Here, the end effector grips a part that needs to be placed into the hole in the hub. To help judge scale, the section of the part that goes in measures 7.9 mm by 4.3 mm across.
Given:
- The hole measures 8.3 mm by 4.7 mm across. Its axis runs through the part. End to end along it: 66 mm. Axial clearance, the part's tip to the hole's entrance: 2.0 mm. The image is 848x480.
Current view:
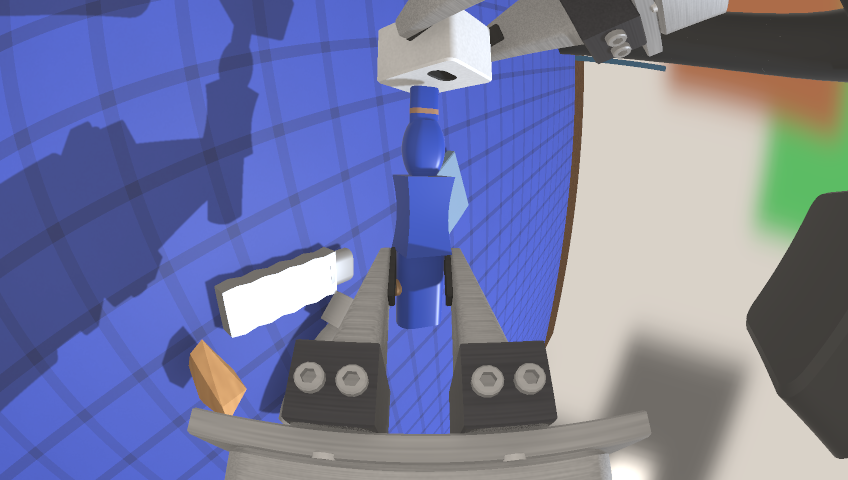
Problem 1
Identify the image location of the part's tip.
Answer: (424, 87)

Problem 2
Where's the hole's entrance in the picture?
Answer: (442, 75)

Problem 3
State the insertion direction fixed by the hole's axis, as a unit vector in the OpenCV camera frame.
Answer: [0.00, -0.99, -0.12]

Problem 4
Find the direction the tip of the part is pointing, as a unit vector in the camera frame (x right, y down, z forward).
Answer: [0.02, -0.97, -0.22]

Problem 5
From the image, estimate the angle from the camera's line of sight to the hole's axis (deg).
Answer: 70°

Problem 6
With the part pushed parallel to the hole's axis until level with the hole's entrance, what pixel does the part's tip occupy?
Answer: (424, 80)

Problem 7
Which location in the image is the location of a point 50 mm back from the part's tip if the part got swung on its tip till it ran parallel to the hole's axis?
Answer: (424, 274)

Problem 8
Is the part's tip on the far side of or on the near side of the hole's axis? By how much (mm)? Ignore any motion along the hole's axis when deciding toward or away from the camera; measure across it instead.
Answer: far side, 4.0 mm

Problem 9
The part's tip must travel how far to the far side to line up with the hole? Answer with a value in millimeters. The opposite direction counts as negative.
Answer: -4.0

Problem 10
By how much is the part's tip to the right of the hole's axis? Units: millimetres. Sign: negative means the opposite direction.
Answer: -4.6

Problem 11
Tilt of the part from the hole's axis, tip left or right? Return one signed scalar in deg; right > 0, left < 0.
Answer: +1

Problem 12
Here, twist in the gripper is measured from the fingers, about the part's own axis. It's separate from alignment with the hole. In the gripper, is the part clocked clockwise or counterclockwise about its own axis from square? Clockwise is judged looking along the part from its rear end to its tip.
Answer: clockwise

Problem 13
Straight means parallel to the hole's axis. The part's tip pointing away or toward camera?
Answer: toward

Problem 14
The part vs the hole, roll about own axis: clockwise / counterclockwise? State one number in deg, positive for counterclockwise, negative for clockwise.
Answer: +28

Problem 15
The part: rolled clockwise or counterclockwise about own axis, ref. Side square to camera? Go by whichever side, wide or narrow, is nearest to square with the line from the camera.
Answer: clockwise
